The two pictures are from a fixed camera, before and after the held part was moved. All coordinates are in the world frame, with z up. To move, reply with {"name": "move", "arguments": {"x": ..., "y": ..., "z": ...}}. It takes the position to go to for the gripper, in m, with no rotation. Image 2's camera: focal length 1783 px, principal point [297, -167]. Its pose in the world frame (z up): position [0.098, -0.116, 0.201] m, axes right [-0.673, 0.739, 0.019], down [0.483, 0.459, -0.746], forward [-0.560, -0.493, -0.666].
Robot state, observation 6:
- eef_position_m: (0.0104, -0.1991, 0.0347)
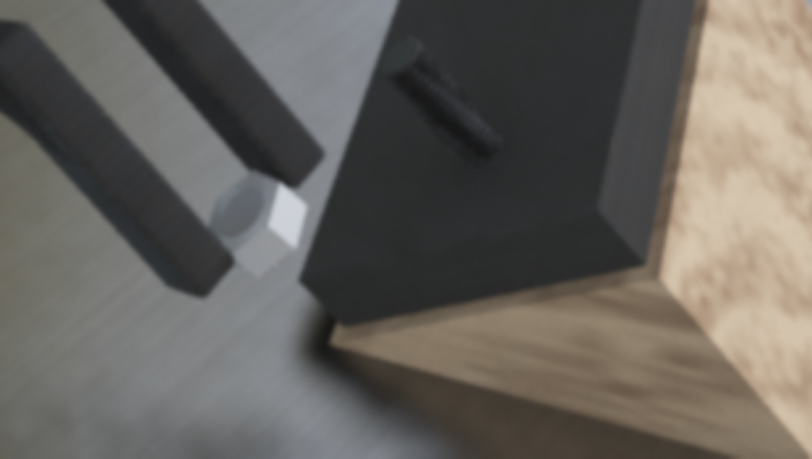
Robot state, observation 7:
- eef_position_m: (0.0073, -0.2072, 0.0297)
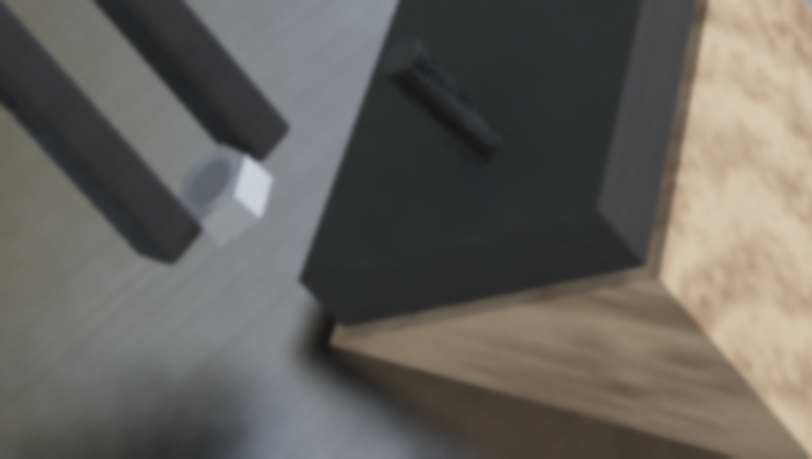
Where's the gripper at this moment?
(0.0073, -0.2072, 0.0297)
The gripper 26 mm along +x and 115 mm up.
{"name": "move", "arguments": {"x": 0.0333, "y": -0.2072, "z": 0.1447}}
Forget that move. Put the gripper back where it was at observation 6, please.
{"name": "move", "arguments": {"x": 0.0104, "y": -0.1991, "z": 0.0347}}
